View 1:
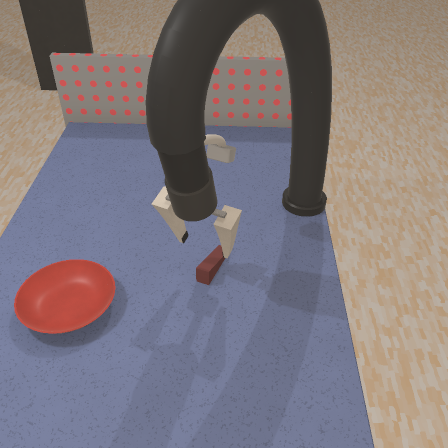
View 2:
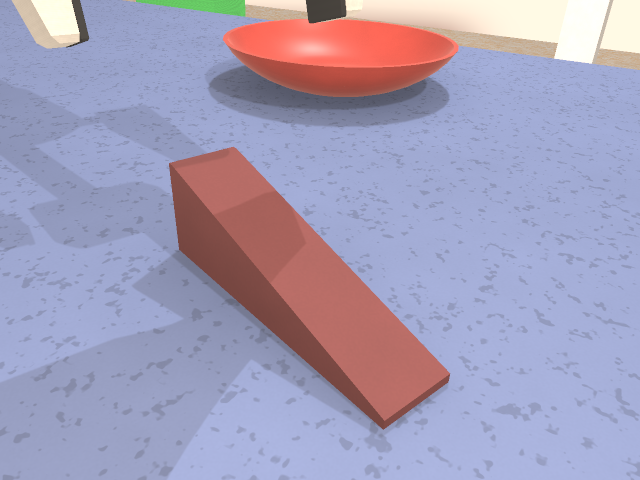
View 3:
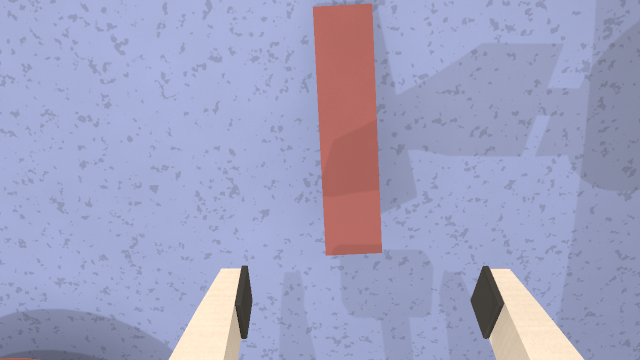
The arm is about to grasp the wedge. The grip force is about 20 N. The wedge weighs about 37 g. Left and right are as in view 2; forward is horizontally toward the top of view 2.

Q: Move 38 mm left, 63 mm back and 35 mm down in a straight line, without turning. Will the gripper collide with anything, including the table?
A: No
